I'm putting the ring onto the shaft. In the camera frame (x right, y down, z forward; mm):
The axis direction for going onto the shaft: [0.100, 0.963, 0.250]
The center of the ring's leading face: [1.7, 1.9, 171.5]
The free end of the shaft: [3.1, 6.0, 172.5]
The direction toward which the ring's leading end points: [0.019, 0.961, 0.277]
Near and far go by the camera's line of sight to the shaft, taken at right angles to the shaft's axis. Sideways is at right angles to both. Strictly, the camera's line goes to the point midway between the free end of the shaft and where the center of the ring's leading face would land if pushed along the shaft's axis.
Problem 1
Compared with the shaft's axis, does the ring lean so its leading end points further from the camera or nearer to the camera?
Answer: further

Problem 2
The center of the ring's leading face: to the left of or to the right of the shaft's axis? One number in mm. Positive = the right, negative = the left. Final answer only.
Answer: -1

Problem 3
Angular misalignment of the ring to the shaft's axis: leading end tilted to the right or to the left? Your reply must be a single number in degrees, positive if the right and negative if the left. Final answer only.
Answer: -5
